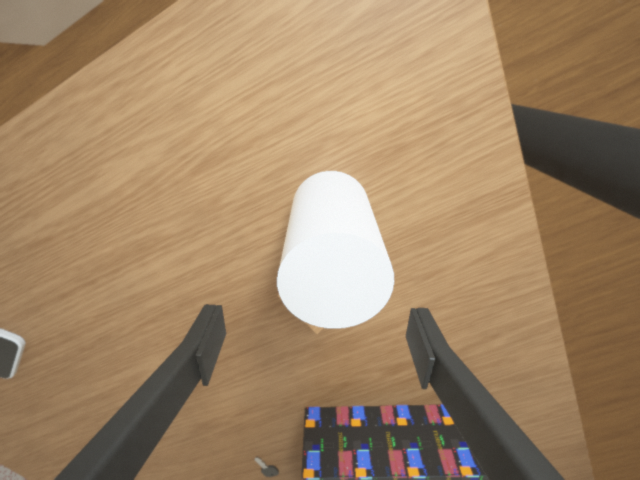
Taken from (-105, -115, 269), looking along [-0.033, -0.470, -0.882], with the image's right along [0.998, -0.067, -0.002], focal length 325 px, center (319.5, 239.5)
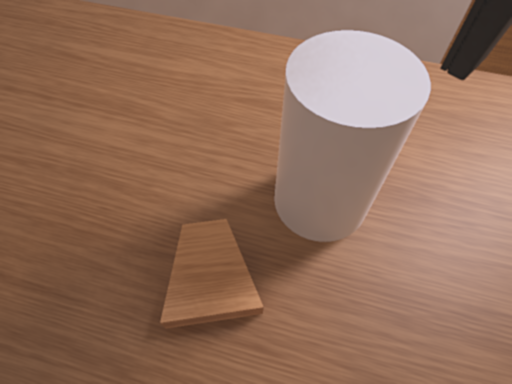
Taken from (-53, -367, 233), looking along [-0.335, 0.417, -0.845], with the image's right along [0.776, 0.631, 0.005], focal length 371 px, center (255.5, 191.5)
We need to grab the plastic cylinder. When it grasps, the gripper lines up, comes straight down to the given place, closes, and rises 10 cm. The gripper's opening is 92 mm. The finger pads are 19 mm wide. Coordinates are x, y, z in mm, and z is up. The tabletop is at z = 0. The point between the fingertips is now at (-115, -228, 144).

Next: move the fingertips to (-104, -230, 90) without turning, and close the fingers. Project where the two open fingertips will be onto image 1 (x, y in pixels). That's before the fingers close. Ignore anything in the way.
(263, 264) and (405, 266)

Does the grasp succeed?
Yes.

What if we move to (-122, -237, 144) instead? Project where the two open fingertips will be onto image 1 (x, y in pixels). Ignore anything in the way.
(215, 334) and (393, 337)

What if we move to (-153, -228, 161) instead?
(133, 349) and (333, 352)

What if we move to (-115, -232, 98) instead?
(244, 274) and (390, 276)

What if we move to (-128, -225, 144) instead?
(197, 316) and (381, 319)

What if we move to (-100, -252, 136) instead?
(263, 341) and (427, 343)

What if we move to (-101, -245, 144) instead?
(257, 343) and (432, 345)

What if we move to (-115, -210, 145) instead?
(216, 292) and (410, 296)

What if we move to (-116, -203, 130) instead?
(220, 263) and (403, 266)
